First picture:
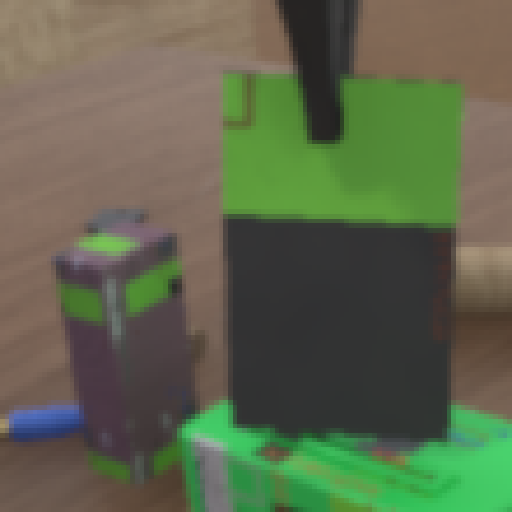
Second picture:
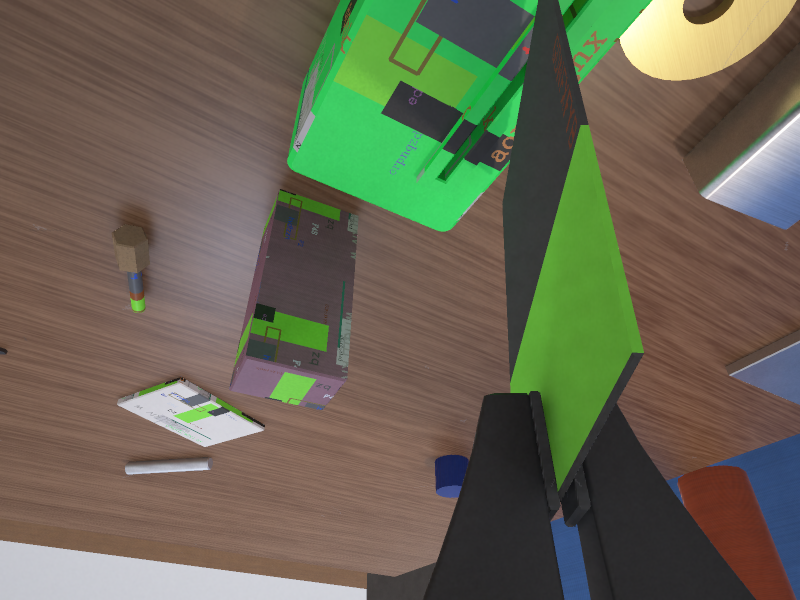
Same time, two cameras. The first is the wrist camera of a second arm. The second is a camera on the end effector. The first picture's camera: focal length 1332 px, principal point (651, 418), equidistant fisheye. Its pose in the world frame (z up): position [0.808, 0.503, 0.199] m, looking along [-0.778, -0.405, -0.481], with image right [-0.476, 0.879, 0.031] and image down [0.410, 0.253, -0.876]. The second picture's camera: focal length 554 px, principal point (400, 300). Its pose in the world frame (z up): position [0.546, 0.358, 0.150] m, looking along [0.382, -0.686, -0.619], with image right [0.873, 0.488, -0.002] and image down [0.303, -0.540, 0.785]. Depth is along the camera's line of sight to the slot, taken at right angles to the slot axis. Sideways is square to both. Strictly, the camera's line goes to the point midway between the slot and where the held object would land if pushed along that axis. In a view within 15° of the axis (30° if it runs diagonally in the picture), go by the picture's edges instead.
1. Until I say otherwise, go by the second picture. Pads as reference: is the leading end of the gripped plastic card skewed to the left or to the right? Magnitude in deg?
Right, 6°
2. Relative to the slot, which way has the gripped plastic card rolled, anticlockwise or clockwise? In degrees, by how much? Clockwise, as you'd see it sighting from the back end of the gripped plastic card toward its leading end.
Anticlockwise, 29°
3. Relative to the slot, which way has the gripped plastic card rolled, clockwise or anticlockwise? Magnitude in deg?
Anticlockwise, 29°
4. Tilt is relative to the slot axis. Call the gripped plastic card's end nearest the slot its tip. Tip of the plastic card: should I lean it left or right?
Left.
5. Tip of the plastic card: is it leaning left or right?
Right.
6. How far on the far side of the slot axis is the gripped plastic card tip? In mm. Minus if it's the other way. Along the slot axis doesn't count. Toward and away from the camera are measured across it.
0.8
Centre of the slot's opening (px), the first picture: (341, 445)
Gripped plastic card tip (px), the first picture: (338, 435)
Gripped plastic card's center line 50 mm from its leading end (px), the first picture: (338, 233)
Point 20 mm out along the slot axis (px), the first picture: (335, 372)
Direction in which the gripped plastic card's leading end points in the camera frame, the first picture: [-0.09, 0.91, 0.40]
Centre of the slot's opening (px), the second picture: (509, 93)
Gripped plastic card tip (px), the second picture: (521, 104)
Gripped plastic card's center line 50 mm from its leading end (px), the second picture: (538, 269)
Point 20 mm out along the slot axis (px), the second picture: (522, 149)
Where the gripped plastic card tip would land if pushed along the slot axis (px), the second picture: (519, 93)
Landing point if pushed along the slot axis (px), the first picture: (340, 450)
